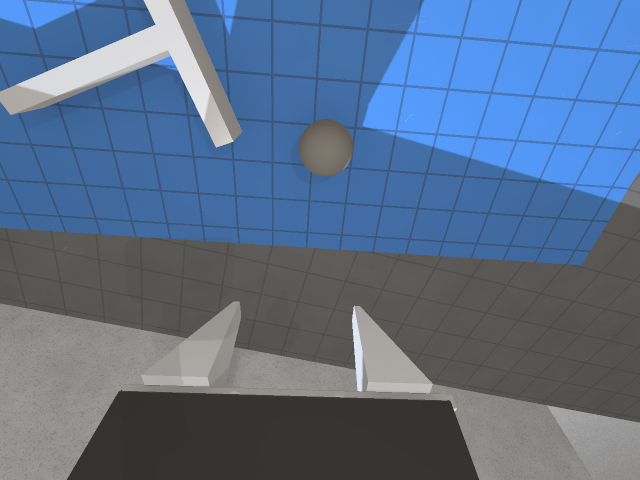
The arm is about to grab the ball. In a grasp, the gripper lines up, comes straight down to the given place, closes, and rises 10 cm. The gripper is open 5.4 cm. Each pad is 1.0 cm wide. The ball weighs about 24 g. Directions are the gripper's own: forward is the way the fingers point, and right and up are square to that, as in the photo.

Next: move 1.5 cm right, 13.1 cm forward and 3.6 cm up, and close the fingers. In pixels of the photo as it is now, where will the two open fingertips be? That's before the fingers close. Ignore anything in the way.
[293, 155] and [362, 158]

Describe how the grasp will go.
It's held firmly, and lifts cleanly.

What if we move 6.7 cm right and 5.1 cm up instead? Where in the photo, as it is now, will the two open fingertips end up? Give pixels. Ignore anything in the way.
[396, 219] and [530, 225]

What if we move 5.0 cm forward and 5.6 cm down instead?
[262, 317] and [339, 320]

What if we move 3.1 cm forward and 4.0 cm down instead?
[256, 320] and [342, 323]

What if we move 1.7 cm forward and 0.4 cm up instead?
[246, 280] and [351, 284]
